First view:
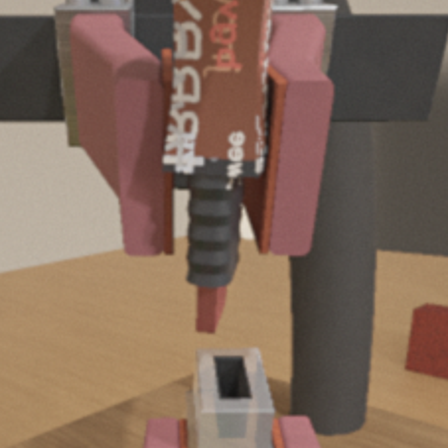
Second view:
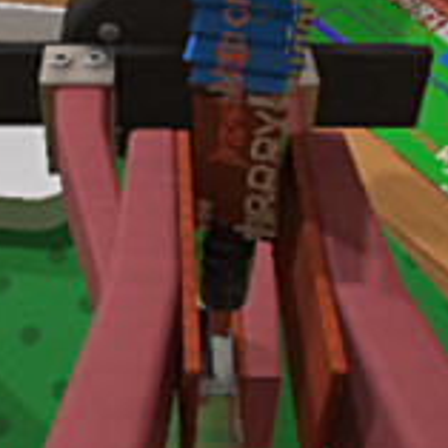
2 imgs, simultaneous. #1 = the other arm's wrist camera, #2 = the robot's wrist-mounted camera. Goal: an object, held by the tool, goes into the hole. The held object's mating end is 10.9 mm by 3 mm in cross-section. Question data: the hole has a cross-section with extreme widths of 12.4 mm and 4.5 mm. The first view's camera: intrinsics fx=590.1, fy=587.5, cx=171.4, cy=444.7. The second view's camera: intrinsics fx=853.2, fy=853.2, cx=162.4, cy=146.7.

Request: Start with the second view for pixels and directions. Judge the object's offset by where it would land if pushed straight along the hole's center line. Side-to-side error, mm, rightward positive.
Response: 3.9 mm
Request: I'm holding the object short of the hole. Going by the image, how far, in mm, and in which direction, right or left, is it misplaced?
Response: 3.9 mm, right
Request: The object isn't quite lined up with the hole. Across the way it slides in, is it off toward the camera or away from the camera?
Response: toward
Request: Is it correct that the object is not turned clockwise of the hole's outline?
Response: No
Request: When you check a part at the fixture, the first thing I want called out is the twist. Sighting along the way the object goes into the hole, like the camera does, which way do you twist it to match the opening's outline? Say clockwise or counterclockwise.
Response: counterclockwise
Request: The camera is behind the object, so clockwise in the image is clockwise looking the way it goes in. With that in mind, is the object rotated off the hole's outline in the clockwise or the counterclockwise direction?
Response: It's rotated off in the clockwise direction.
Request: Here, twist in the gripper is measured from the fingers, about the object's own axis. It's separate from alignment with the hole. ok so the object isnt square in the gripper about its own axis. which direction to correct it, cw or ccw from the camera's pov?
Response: ccw
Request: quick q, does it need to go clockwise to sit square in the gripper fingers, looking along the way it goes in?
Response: no
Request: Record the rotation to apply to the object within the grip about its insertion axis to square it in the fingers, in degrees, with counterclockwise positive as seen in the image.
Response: +13.5°
